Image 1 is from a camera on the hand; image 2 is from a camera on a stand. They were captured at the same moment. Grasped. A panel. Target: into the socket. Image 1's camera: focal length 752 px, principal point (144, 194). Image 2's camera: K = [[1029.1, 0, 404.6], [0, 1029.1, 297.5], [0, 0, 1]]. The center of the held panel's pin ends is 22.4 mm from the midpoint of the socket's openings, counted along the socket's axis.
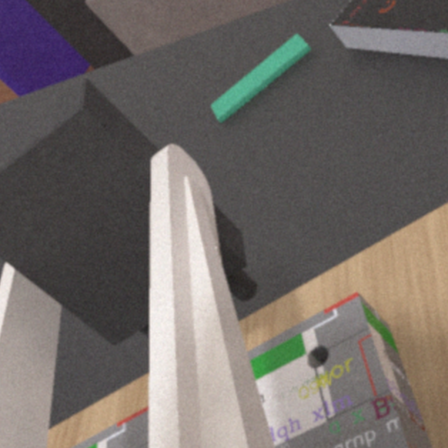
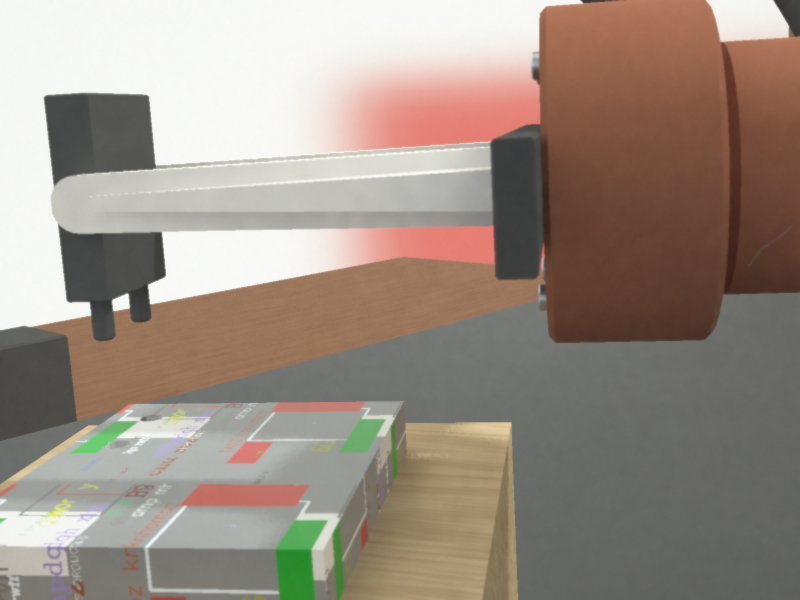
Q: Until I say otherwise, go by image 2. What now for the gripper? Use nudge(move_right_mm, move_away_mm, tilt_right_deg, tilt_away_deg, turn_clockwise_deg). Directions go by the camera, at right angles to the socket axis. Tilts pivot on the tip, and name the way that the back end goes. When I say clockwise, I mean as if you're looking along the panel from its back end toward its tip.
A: nudge(0.0, 0.0, 0, 0, 0)
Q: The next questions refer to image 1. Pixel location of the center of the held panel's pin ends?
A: (208, 316)
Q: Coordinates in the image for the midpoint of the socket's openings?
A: (277, 377)
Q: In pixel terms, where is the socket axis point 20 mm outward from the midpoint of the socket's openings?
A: (215, 323)
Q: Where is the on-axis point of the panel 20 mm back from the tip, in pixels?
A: (137, 254)
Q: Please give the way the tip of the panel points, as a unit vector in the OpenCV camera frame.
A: [0.65, 0.61, 0.45]
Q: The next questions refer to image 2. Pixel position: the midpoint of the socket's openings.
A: (134, 430)
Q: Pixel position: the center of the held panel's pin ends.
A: (123, 329)
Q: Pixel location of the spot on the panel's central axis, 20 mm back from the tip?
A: (114, 236)
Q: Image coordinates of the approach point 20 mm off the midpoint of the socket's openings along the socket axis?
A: (125, 340)
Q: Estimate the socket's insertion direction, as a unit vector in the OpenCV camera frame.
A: [0.05, 0.98, 0.17]
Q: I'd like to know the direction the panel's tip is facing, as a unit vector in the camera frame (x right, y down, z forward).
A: [0.05, 0.98, 0.17]
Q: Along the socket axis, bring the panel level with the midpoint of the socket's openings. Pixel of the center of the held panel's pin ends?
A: (134, 430)
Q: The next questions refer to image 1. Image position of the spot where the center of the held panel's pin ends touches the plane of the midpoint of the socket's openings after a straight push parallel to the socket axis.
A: (277, 377)
